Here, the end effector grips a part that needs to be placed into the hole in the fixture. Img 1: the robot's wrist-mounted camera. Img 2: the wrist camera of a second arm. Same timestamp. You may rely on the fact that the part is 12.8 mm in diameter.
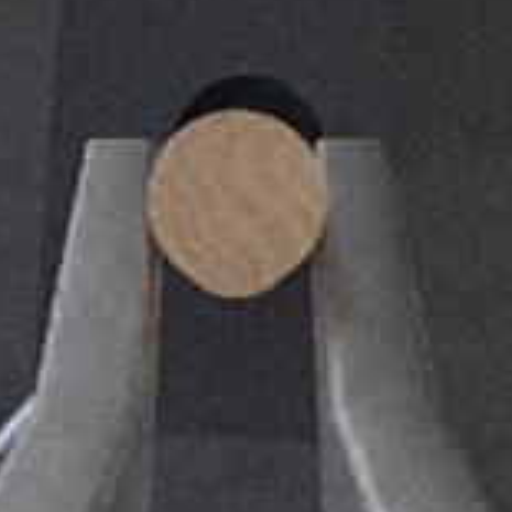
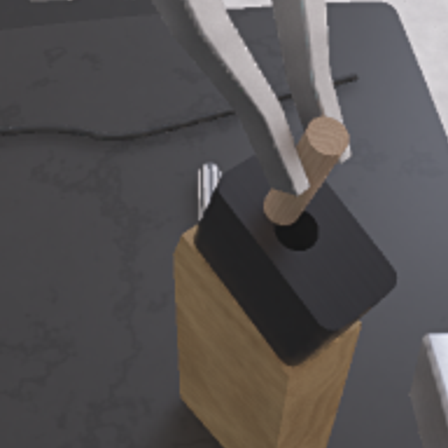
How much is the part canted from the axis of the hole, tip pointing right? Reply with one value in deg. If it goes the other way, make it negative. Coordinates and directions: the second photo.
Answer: -0.1
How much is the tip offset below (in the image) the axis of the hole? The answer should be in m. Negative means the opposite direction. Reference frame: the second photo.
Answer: -0.0075
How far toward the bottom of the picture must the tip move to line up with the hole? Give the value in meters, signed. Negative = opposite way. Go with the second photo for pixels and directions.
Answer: 0.0075
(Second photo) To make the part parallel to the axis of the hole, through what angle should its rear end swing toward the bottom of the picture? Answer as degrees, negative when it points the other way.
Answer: -0.1
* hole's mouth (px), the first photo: [247, 150]
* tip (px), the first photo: [236, 235]
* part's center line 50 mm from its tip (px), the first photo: [236, 200]
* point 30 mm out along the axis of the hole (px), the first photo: [249, 114]
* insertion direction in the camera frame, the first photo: [0.00, 0.17, 0.99]
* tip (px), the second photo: [282, 207]
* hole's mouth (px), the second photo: [296, 229]
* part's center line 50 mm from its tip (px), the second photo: [327, 137]
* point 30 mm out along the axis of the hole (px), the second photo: [323, 191]
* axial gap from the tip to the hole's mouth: 0.0002 m
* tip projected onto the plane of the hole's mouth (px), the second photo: [281, 207]
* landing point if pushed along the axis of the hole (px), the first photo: [236, 235]
